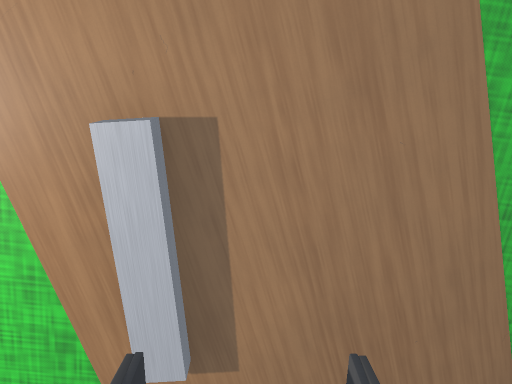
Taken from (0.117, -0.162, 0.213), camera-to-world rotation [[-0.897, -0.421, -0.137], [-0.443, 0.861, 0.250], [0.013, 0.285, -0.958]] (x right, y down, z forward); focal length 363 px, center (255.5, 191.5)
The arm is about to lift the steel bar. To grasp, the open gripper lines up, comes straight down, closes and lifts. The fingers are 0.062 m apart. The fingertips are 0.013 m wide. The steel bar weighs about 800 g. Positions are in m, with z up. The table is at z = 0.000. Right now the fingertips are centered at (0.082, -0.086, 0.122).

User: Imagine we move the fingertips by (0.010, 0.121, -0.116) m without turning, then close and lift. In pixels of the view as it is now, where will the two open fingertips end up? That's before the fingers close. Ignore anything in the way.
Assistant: (114, 366) and (204, 367)

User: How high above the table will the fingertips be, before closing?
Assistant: 0.005 m

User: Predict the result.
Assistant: It swings in the fingers, since they grip too far from its center of mass.

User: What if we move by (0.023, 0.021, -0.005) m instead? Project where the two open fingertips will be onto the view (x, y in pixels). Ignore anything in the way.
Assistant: (59, 378) and (250, 379)

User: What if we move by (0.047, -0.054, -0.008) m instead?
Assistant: (64, 137) and (293, 141)

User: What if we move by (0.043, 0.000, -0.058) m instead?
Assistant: (90, 235) and (231, 237)

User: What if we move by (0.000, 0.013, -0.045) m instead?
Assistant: (163, 312) and (306, 313)

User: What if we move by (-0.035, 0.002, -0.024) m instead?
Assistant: (246, 358) and (406, 359)
